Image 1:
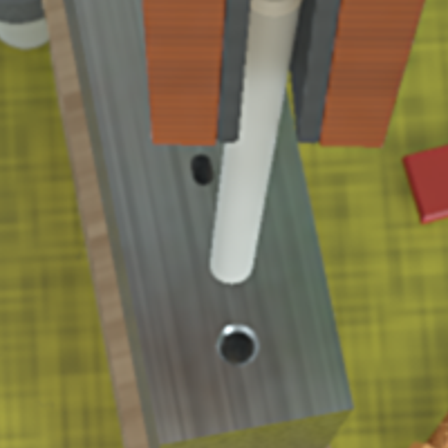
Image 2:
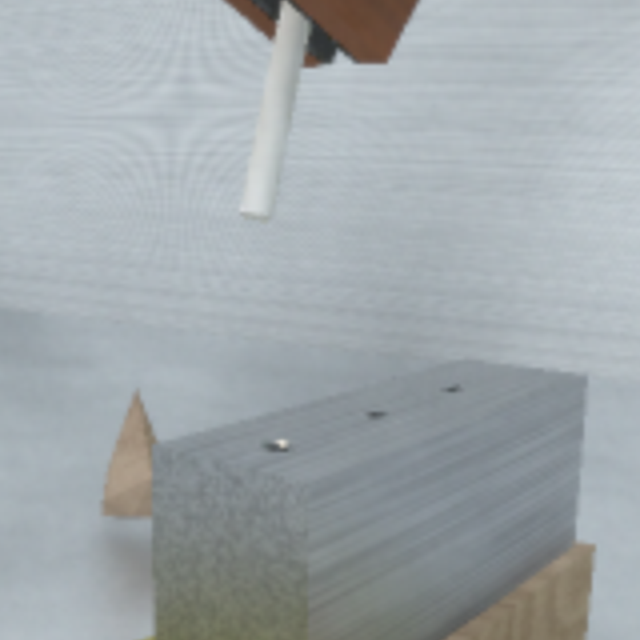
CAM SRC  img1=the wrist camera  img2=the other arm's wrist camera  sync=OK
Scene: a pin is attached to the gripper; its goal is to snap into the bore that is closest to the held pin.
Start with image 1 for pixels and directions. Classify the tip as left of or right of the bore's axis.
Left

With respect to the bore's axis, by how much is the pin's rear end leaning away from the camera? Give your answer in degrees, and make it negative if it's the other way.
11

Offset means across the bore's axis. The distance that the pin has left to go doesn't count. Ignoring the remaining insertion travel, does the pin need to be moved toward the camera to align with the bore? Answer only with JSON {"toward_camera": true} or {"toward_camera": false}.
{"toward_camera": false}
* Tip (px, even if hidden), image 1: x=230, y=268
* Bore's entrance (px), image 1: x=237, y=346
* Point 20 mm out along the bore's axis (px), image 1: x=250, y=294
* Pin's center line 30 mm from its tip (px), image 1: x=260, y=72
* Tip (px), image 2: x=255, y=219
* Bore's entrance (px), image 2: x=277, y=446
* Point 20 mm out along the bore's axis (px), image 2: x=280, y=315
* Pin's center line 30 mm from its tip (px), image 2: x=294, y=24
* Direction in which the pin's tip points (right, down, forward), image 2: [-0.19, 0.98, -0.03]
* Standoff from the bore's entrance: 34.0 mm
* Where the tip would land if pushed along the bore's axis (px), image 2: x=250, y=443
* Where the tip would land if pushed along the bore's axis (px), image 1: x=213, y=361

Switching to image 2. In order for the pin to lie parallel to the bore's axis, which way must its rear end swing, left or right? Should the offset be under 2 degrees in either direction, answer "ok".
Left

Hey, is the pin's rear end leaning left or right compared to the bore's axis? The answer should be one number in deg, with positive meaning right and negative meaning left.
9
